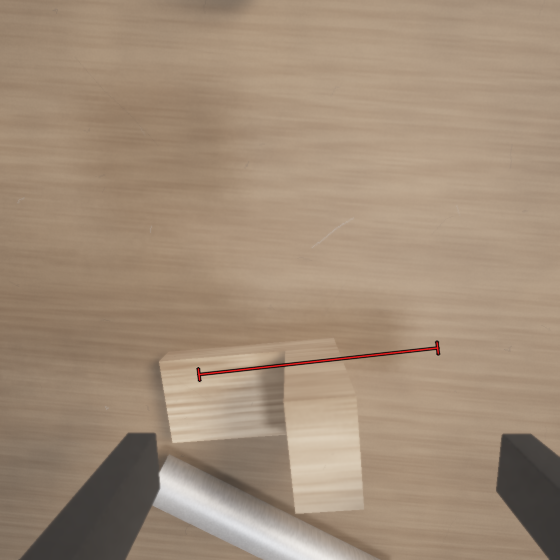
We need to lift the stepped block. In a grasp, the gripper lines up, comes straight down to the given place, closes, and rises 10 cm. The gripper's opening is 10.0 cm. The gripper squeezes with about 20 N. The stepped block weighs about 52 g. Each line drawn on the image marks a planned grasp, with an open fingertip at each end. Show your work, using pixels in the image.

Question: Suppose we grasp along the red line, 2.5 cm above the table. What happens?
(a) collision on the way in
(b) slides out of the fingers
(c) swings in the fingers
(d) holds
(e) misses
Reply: Open fingertips: (198, 374) and (437, 348)
Way in: clear.
The fingers overlap it by 3.2 cm from their tips.
Width at the pads: 2.3 cm
Once gripped, the pads press on it head-on.
Weight: about 52 g
Center of mass: (283, 403), 2.3 cm horizontally from the middle of where it's gripped
The pads can hold that.
Answer: d
